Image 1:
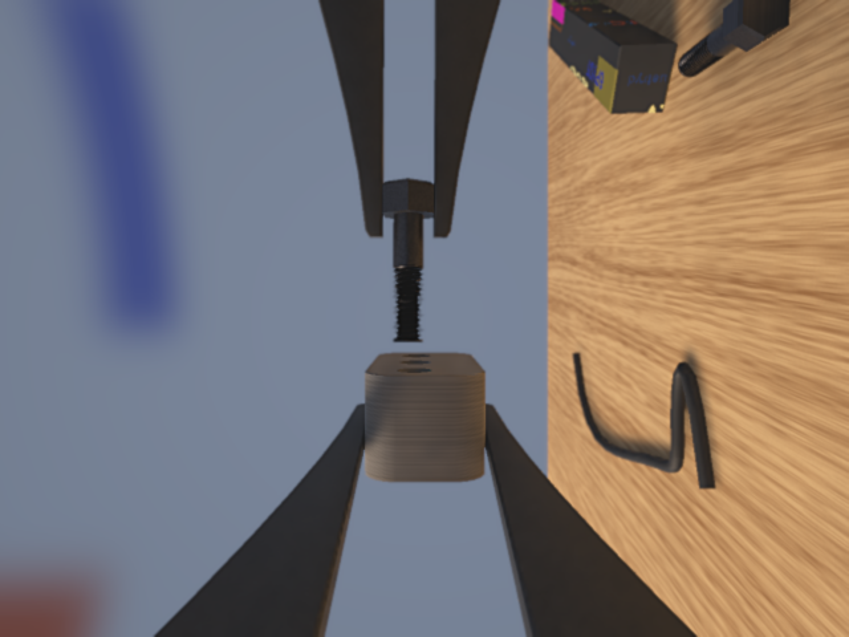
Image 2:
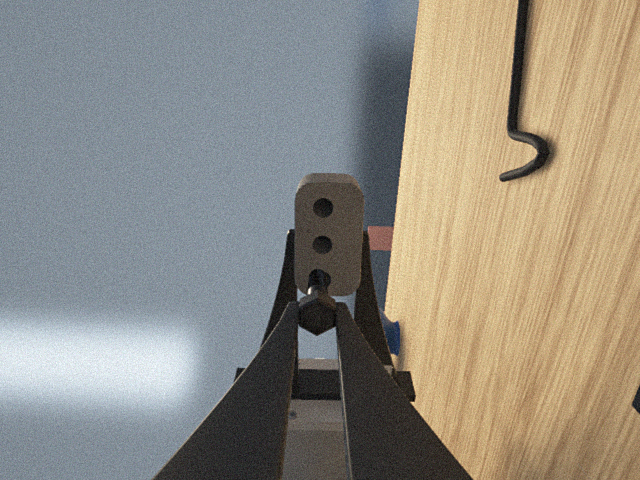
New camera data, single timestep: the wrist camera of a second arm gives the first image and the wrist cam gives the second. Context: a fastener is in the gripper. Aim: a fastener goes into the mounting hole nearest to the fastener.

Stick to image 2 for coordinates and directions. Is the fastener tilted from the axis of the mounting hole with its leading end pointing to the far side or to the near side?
far side
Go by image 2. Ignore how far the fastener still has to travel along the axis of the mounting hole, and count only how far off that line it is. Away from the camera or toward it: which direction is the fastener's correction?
Away from the camera.
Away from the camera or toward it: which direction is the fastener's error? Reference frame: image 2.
Toward the camera.
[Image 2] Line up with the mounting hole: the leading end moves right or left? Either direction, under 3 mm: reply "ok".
ok
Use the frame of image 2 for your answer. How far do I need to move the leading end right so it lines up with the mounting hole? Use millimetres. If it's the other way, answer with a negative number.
1.7
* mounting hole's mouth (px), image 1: [414, 370]
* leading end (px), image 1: [407, 341]
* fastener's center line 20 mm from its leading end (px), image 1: [408, 262]
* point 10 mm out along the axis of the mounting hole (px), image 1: [414, 329]
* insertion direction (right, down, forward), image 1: [0.00, 1.00, 0.04]
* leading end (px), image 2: [317, 277]
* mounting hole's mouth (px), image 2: [321, 280]
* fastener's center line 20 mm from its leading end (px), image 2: [317, 295]
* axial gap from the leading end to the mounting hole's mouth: 6.6 mm
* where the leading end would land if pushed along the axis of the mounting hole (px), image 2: [318, 271]
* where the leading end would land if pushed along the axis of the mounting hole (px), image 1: [407, 368]
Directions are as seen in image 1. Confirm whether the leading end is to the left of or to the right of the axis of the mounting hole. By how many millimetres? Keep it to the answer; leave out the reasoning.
1.6 mm left
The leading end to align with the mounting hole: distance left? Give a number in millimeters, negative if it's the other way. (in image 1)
-1.6
